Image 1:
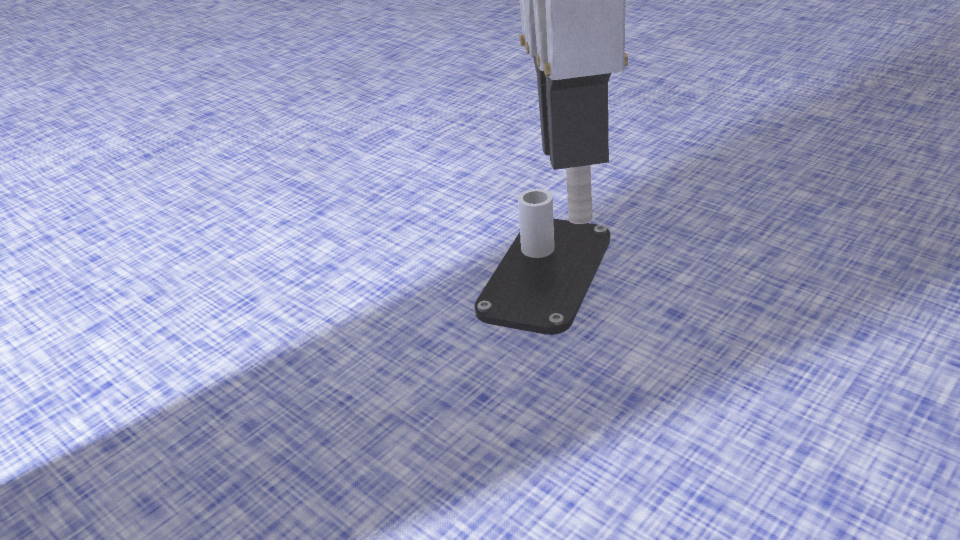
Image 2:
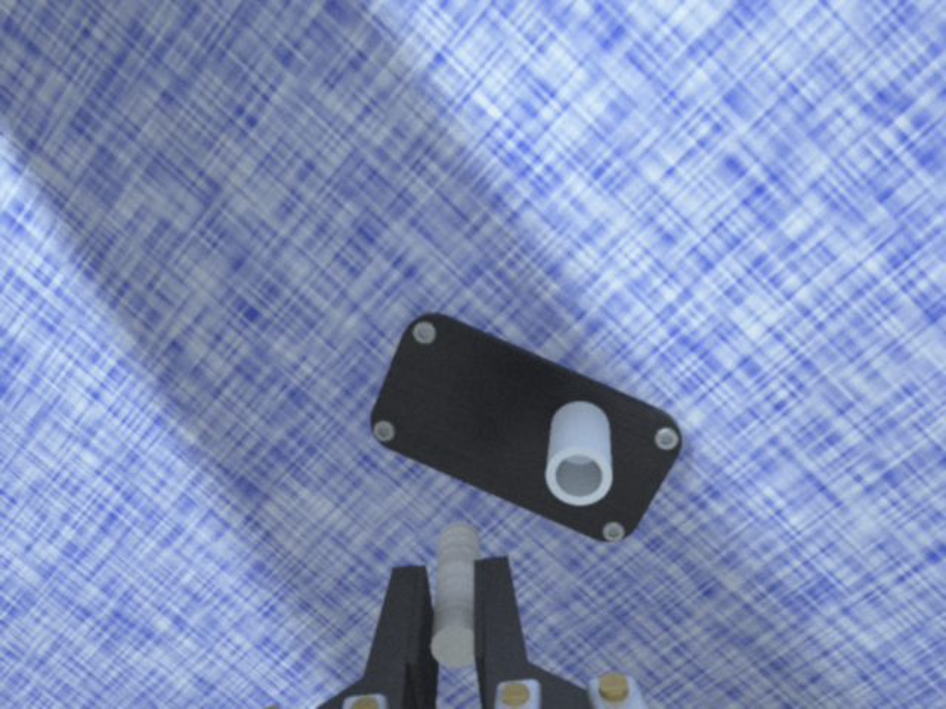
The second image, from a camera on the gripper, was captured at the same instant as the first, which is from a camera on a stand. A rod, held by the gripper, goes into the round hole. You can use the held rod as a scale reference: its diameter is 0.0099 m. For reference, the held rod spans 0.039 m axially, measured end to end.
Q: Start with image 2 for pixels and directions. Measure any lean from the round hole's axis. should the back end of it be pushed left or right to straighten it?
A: left
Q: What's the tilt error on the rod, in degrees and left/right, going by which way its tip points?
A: 8° left
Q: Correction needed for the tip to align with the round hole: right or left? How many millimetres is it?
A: right, 26 mm
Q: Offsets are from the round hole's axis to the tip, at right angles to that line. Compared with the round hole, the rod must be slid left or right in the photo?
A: Right
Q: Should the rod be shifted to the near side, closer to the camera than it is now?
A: Yes
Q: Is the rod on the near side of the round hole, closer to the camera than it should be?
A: No
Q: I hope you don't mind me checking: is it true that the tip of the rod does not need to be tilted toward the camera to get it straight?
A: No
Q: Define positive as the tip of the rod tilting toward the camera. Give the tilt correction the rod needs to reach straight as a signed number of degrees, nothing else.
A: 2
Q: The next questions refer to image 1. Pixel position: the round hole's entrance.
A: [535, 197]
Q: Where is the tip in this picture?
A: [580, 219]
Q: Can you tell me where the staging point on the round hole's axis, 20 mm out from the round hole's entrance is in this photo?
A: [533, 157]
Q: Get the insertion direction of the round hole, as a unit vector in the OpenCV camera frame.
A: [0.08, 0.81, 0.58]
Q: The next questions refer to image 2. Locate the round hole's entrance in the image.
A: [578, 476]
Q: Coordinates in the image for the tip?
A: [459, 539]
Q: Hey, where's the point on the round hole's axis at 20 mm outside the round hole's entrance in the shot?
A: [577, 520]
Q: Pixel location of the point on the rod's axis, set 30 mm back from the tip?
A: [457, 617]
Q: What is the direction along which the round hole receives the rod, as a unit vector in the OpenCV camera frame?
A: [0.14, -0.33, 0.93]
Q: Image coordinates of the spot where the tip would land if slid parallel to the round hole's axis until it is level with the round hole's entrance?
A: [462, 529]
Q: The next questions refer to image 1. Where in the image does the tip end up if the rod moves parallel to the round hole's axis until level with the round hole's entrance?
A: [580, 227]
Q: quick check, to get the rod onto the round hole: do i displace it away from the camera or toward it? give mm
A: away from the camera, 27 mm
